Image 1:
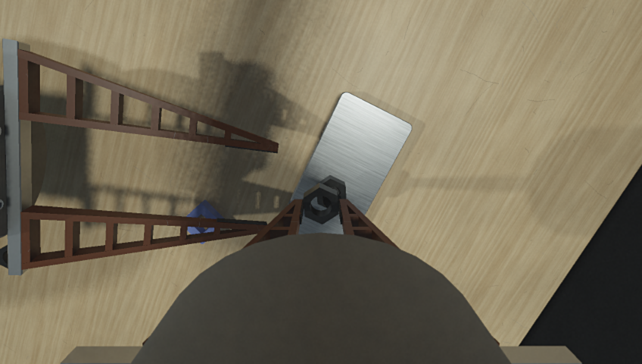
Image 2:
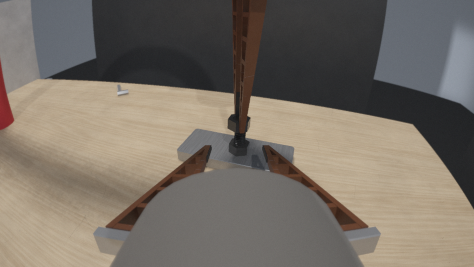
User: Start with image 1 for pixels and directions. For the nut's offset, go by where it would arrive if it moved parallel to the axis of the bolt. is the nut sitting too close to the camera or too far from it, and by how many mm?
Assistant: too close to the camera, 3 mm
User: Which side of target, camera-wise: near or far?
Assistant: Near.
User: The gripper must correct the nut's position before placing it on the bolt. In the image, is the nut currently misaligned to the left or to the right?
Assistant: To the left
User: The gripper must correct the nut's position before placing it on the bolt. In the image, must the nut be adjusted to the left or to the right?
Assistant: To the right
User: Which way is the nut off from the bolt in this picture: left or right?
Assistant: left
